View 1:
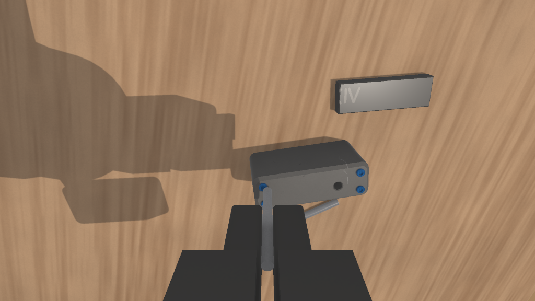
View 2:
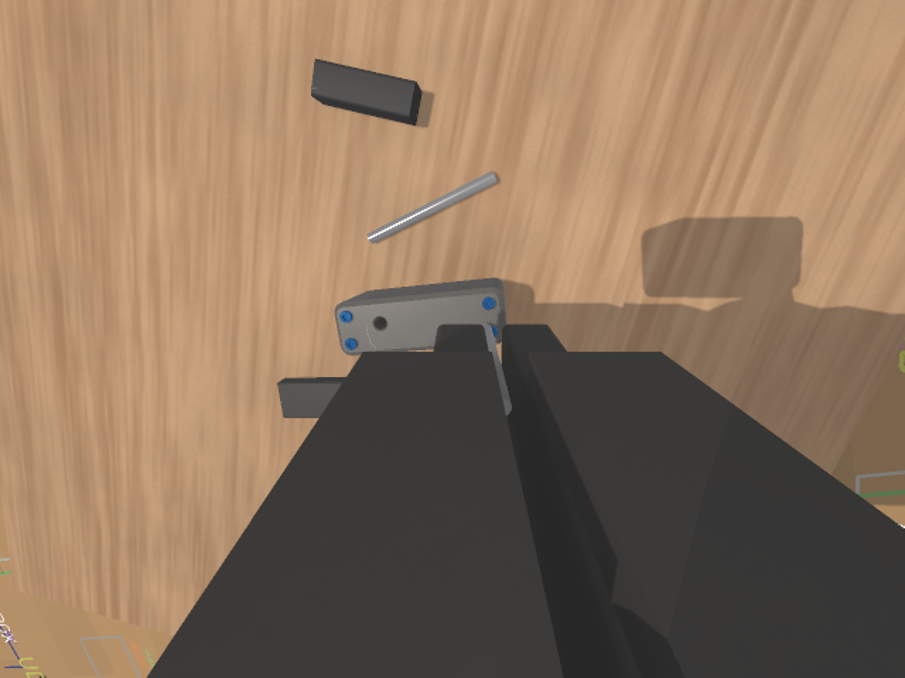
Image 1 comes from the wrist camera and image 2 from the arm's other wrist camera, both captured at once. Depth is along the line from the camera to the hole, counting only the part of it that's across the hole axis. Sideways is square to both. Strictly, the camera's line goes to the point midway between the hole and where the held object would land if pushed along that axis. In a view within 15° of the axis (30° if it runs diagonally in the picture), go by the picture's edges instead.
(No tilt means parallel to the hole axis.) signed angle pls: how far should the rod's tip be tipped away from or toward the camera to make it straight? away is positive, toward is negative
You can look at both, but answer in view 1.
-5°
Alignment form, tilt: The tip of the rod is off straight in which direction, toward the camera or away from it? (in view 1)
The tip is off straight by 5° away from the camera.
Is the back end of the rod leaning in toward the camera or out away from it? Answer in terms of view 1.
toward
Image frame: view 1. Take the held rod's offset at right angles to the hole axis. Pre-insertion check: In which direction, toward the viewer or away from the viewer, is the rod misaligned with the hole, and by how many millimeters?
Toward the viewer, 15.3 mm
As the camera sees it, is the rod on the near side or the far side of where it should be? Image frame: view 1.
the near side
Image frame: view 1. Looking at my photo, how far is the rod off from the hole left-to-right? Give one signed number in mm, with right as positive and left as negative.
-36.7 mm
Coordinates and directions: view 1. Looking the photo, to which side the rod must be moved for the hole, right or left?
Right
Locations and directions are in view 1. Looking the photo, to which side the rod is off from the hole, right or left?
Left
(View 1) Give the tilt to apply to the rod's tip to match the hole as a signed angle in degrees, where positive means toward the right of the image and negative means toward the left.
-4°
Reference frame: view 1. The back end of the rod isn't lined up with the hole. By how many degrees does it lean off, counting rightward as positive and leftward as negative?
-4°
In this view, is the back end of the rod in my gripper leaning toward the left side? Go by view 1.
Yes
